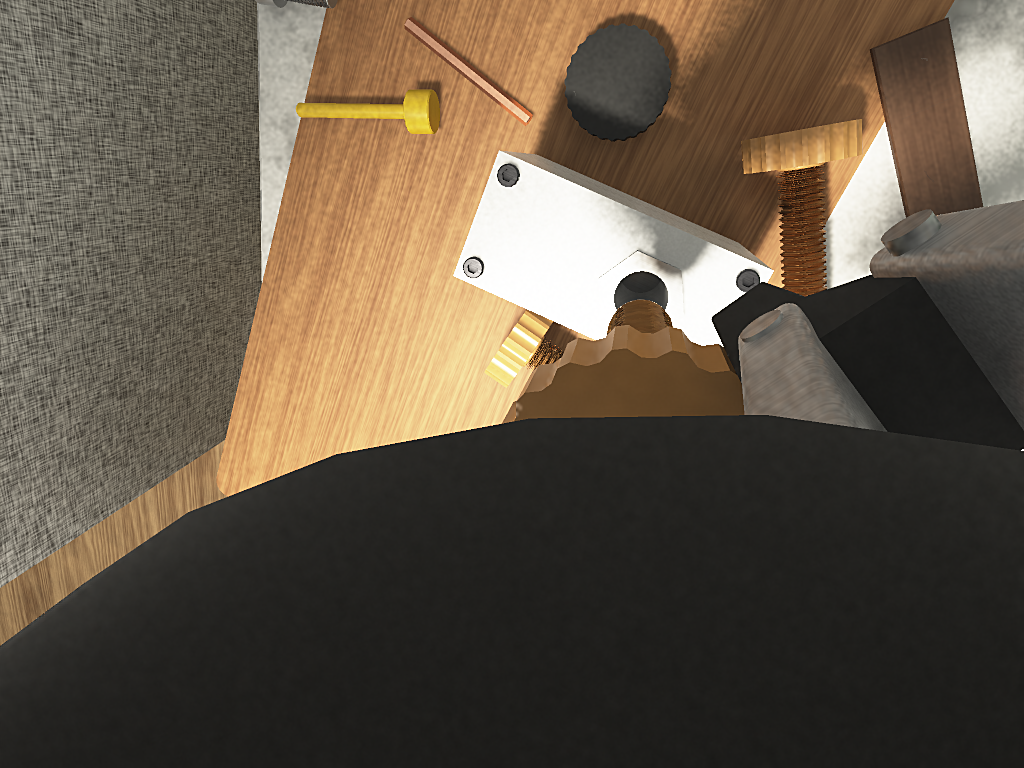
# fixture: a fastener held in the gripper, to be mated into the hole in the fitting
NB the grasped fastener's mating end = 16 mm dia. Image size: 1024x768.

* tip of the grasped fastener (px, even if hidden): (640, 329)
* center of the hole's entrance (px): (640, 298)
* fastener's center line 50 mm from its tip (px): (639, 398)
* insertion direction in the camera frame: [0.19, -0.32, 0.93]
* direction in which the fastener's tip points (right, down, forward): [0.19, -0.32, 0.93]

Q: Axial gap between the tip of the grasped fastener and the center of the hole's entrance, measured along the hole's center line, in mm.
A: Hard to tell from nearly end-on: about 35 to 56 mm. A side view would settle it.
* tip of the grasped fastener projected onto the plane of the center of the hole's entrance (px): (640, 297)
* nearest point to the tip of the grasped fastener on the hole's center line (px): (640, 329)
